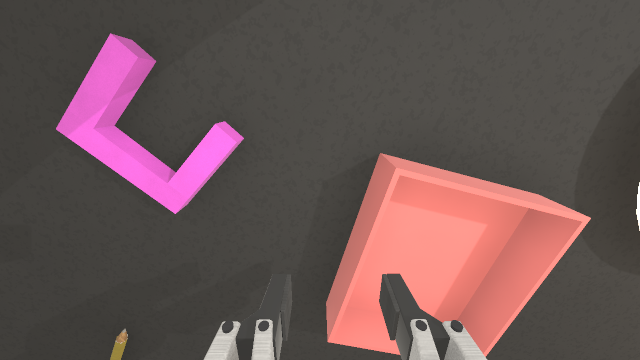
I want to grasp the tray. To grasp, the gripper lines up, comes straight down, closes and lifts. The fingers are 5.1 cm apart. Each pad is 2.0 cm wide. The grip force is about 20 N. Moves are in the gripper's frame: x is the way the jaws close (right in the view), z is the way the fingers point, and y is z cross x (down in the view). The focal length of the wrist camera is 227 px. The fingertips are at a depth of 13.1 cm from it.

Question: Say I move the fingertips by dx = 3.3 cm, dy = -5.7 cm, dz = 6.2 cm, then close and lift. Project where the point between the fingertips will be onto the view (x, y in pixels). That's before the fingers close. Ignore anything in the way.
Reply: [376, 163]

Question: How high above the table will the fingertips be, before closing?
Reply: 1.5 cm

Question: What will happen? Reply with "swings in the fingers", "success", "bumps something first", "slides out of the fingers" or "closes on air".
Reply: bumps something first

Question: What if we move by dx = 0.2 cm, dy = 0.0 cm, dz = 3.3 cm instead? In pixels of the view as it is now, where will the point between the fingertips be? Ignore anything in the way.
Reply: [335, 251]

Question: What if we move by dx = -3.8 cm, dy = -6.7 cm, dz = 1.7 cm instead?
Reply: [267, 167]

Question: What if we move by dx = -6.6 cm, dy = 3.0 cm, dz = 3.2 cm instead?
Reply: [244, 284]

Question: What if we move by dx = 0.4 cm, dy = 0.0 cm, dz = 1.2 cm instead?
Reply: [340, 273]

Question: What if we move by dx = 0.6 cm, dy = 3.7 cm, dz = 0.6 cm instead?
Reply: [343, 323]

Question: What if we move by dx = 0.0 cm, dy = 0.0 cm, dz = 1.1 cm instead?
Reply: [334, 274]

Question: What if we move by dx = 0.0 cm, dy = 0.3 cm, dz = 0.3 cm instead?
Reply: [335, 288]
